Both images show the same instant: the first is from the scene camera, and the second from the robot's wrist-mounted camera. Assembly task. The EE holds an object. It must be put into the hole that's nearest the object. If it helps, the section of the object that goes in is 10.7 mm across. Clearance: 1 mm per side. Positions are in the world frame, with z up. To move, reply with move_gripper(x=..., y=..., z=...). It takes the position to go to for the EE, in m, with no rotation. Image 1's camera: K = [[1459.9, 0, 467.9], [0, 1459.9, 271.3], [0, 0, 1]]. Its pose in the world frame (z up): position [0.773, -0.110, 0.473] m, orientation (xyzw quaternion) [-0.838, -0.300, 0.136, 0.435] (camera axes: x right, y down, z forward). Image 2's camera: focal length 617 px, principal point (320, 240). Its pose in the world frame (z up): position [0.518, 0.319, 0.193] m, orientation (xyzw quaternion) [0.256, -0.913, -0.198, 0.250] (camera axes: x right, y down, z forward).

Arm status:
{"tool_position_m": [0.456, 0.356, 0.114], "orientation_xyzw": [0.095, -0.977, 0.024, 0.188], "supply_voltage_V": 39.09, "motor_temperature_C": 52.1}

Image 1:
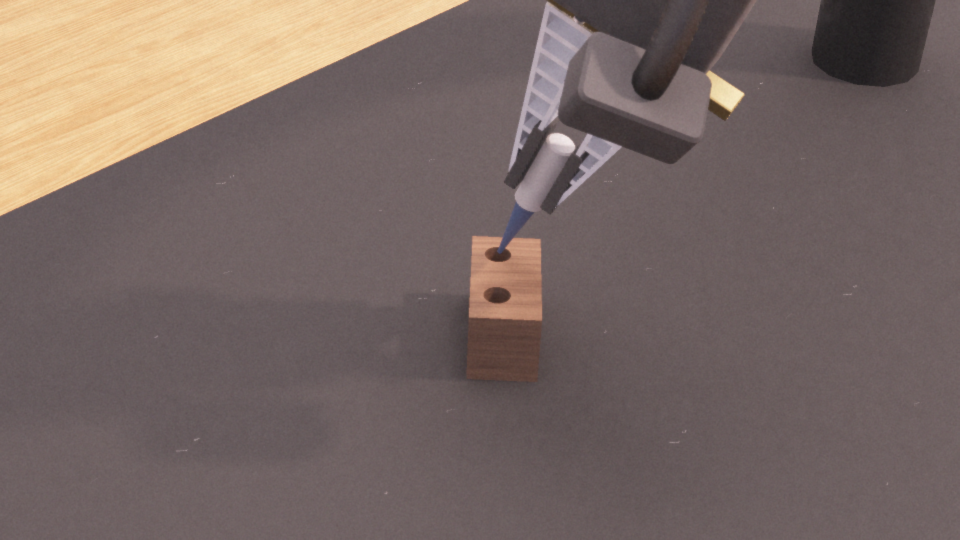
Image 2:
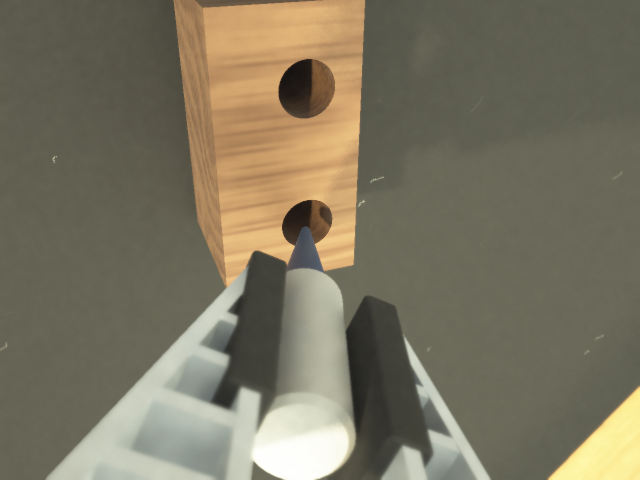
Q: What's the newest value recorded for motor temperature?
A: 52.1 C

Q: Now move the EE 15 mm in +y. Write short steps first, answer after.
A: Now at [0.456, 0.356, 0.114]
Move by [0.000, 0.015, 0.000]
x: 0.456 + 0.000 = 0.456
y: 0.356 + 0.015 = 0.371
z: 0.114 + 0.000 = 0.114
Final answer: move_gripper(x=0.456, y=0.371, z=0.114)
